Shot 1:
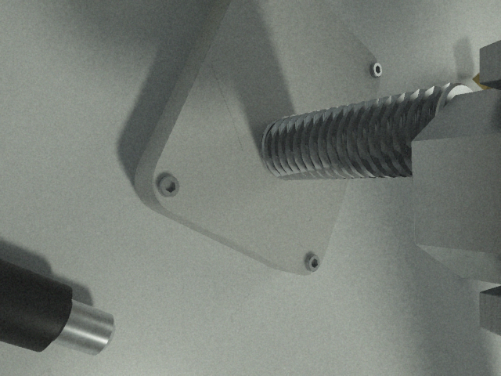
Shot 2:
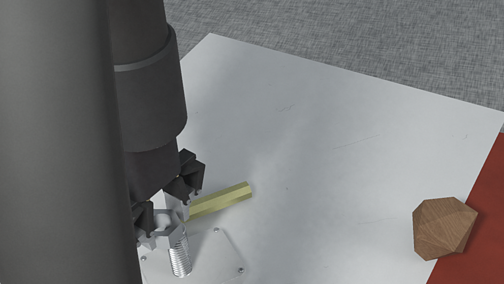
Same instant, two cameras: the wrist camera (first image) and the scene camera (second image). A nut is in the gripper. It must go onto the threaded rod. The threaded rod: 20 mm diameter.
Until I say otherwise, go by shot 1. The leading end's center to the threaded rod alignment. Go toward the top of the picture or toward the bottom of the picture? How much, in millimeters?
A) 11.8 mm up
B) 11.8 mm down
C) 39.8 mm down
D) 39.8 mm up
A
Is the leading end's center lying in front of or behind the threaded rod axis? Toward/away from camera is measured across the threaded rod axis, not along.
In front
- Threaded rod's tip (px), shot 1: [464, 129]
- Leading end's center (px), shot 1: [457, 187]
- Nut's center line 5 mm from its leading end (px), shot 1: [482, 187]
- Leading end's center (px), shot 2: [163, 235]
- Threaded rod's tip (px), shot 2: [175, 229]
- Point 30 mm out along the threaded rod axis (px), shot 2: [170, 205]
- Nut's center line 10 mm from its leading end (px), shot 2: [161, 227]
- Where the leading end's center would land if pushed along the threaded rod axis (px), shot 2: [163, 235]
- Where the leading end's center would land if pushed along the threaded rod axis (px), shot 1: [456, 187]
